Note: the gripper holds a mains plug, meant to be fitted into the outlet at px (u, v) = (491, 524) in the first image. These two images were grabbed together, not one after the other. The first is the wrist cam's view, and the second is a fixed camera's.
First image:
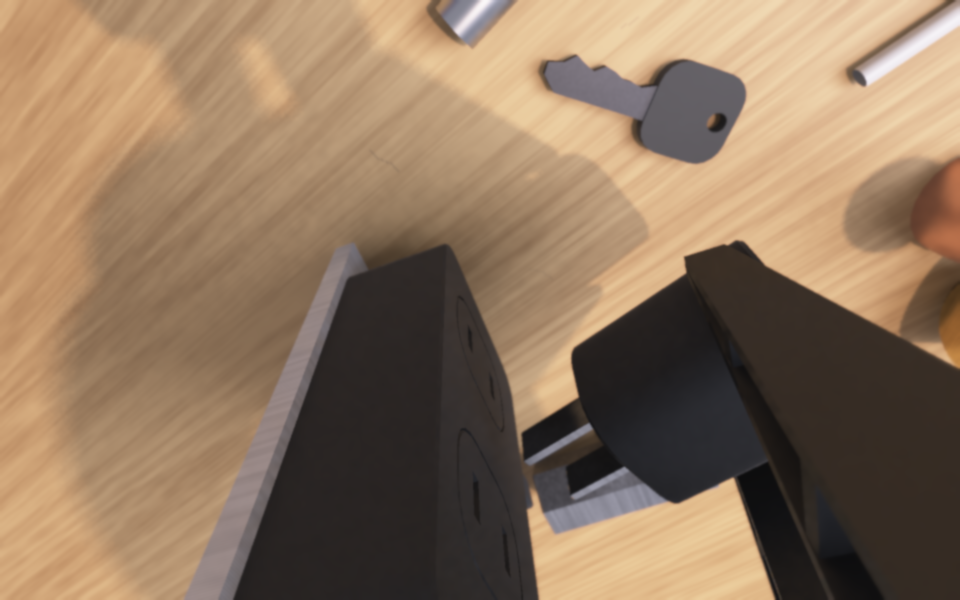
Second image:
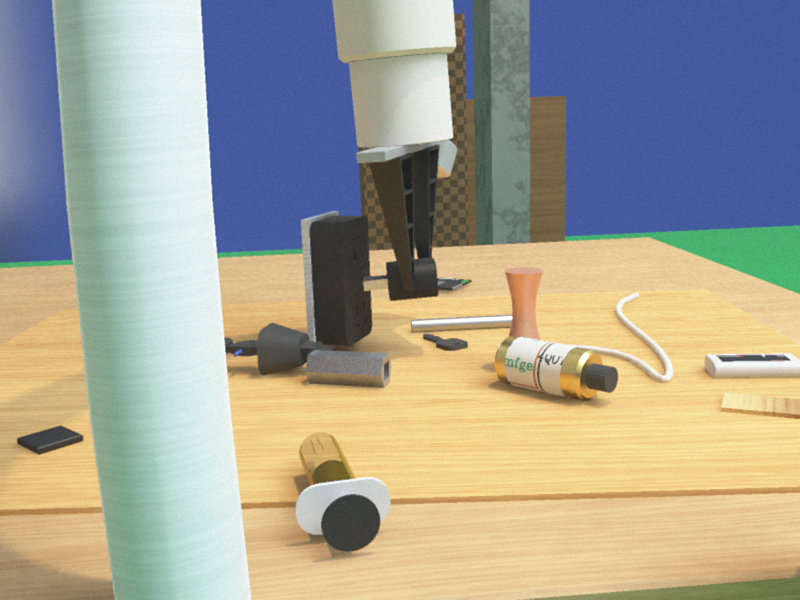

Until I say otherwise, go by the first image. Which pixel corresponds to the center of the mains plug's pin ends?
(546, 467)

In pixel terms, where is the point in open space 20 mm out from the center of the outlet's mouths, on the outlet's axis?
(631, 488)

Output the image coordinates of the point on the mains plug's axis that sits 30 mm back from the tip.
(696, 381)

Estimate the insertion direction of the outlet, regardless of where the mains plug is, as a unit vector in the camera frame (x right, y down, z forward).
[-0.94, 0.31, 0.15]

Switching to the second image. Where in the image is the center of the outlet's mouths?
(358, 253)

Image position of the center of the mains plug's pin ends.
(362, 284)

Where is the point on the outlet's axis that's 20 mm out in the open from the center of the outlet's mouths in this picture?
(386, 254)

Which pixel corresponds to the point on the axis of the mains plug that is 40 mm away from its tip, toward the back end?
(424, 277)

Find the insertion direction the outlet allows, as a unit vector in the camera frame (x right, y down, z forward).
[-0.94, -0.04, 0.34]

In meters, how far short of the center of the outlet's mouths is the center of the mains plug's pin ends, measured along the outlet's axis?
0.0073 m

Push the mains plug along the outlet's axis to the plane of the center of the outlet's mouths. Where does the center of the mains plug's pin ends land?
(352, 283)

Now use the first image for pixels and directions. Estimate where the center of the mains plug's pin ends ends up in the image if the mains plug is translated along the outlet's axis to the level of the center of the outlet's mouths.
(507, 477)

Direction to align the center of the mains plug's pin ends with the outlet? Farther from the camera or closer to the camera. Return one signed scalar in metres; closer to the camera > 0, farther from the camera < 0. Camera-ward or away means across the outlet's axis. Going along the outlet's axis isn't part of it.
0.0204

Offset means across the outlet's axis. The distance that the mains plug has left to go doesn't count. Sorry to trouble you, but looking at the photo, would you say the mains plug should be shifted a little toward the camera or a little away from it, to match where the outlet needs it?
toward

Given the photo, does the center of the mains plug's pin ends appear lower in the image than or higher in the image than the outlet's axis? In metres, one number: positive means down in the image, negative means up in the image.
-0.0061

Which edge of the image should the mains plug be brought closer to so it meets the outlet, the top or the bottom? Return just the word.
bottom

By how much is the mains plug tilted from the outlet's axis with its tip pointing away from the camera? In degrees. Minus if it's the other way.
20

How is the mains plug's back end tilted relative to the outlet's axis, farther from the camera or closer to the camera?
Closer

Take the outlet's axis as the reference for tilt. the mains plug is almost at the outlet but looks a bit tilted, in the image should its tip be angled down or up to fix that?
its tip should be angled up.

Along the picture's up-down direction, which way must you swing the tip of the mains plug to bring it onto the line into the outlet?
Upward
